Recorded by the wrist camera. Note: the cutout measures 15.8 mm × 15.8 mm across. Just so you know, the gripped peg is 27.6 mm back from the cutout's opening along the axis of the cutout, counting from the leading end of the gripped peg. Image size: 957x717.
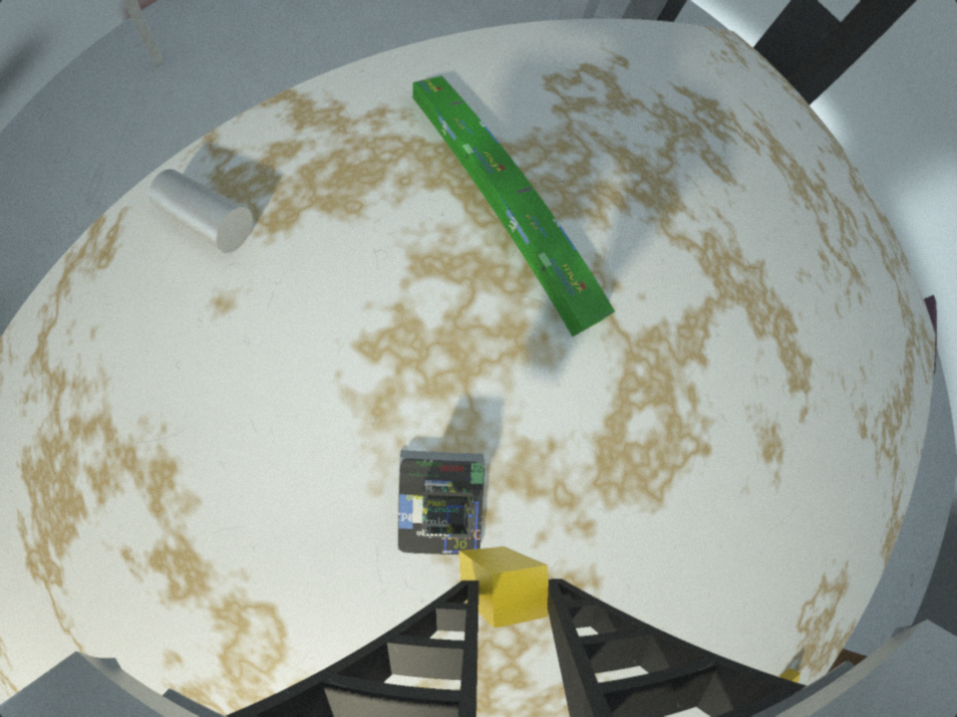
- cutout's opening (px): (447, 515)
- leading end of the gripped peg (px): (482, 570)
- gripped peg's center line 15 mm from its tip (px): (500, 582)
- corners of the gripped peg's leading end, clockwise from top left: (459, 550), (504, 545), (505, 588), (460, 594)
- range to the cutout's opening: 14.6 cm
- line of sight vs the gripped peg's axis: 25°
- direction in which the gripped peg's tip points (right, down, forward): [-0.32, 0.28, 0.90]
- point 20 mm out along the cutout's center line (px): (451, 531)
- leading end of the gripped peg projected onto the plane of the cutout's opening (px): (471, 541)
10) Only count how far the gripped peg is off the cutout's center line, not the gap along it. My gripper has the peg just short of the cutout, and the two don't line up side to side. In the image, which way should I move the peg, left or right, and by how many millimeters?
Left, 6 mm
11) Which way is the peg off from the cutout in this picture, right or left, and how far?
Right, 6 mm
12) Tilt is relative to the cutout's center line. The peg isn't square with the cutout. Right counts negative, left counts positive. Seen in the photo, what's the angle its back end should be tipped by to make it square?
13°
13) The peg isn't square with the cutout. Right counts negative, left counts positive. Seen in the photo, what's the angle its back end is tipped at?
-13°
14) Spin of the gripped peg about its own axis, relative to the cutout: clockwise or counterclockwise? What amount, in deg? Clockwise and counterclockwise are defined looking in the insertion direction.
2° counterclockwise
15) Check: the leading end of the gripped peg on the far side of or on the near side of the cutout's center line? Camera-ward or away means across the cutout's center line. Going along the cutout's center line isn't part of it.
far side
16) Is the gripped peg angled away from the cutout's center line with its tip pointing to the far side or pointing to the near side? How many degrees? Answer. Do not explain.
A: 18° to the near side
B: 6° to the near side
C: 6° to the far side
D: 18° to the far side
C
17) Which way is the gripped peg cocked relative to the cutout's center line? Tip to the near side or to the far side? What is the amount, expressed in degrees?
6° to the far side
